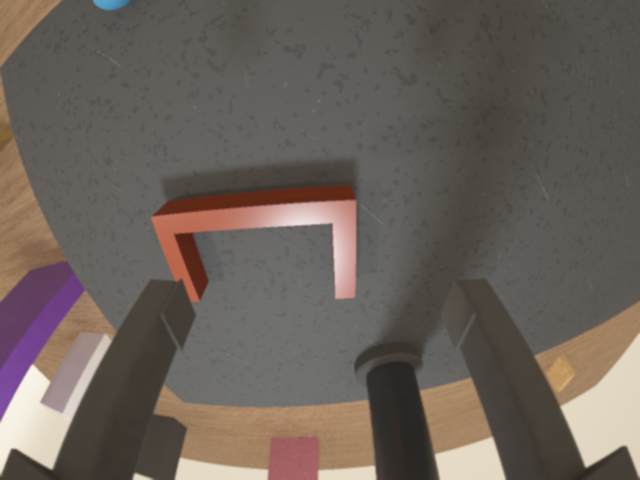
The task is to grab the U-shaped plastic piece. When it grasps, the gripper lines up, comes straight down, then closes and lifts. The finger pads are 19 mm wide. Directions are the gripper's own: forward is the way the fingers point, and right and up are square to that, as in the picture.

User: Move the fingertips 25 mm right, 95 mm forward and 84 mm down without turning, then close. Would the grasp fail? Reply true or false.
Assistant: true
